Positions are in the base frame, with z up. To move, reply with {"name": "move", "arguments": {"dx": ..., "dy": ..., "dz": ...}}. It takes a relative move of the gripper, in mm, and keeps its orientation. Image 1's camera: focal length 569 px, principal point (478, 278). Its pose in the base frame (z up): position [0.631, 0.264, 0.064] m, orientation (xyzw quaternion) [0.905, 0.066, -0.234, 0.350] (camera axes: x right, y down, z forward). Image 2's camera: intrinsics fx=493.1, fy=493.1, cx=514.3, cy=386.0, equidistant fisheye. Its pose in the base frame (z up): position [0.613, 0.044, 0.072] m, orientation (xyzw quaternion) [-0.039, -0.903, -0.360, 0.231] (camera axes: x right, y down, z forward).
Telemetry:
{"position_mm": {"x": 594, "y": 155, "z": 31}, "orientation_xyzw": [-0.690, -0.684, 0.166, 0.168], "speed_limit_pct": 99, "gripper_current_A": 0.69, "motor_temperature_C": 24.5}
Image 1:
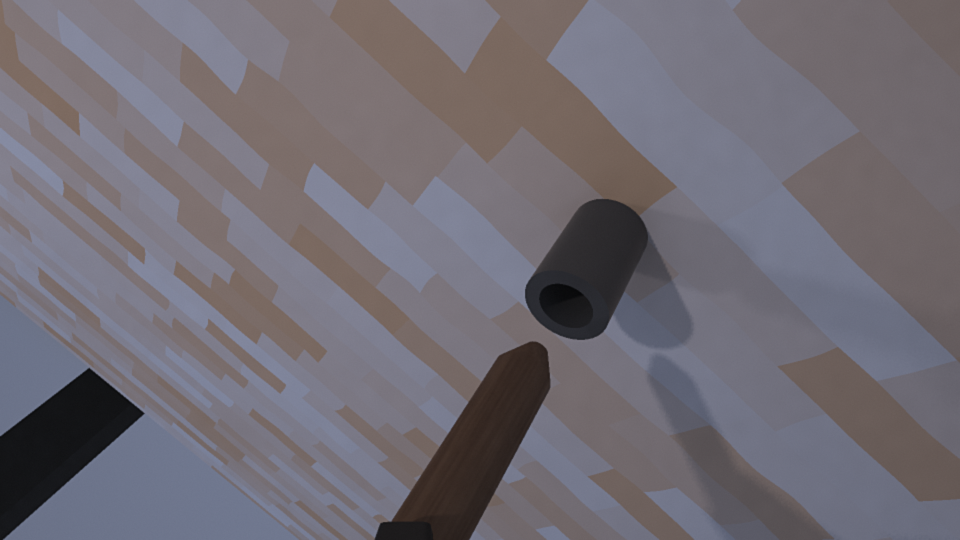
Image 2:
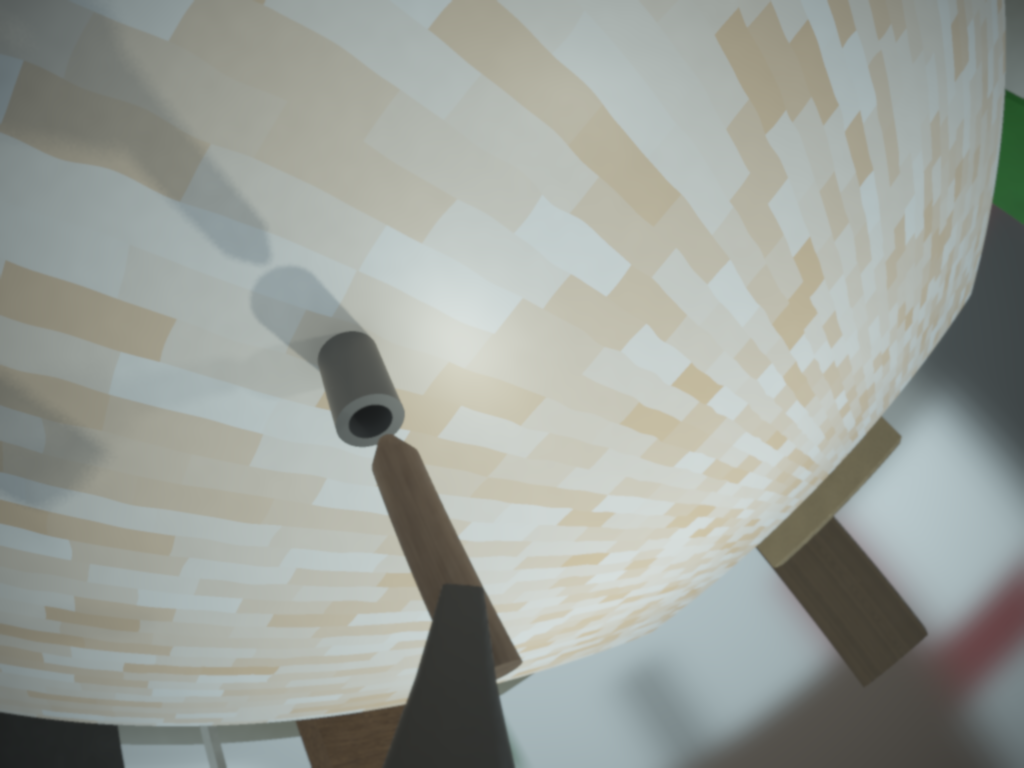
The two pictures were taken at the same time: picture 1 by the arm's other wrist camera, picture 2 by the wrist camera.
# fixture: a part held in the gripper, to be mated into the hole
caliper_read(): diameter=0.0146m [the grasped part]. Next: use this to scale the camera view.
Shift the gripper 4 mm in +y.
{"name": "move", "arguments": {"dx": 0, "dy": 4, "dz": 0}}
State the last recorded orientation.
[-0.690, -0.684, 0.166, 0.168]
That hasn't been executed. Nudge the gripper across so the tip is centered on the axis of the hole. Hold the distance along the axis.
{"name": "move", "arguments": {"dx": 2, "dy": 4, "dz": 0}}
